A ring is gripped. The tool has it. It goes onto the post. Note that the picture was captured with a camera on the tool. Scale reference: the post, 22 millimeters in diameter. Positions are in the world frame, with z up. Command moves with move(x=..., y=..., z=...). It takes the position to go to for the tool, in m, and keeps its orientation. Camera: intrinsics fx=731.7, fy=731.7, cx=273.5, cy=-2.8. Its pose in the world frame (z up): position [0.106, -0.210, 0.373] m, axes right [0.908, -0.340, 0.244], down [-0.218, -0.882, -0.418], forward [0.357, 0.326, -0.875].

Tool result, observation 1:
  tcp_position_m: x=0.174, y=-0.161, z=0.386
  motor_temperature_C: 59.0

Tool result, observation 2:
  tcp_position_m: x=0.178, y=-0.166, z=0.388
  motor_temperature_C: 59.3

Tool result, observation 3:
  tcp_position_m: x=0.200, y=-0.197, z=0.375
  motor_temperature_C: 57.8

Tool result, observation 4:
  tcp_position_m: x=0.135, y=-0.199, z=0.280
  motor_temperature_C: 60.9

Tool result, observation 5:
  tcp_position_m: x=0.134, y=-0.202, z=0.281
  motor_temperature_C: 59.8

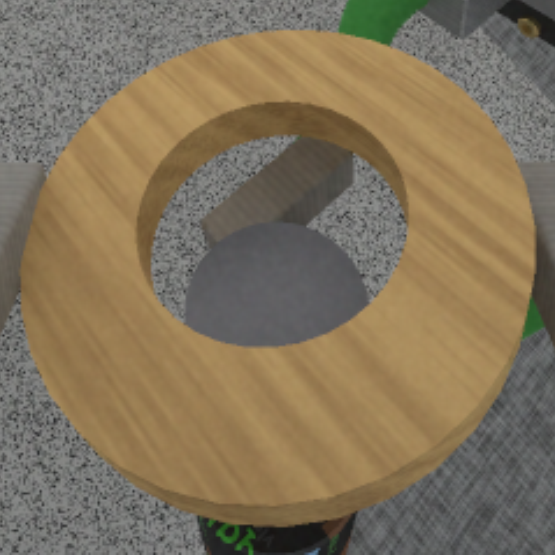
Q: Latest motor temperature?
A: 59.8 C
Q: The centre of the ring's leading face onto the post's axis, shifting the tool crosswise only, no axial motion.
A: move(x=0.131, y=-0.207, z=0.283)
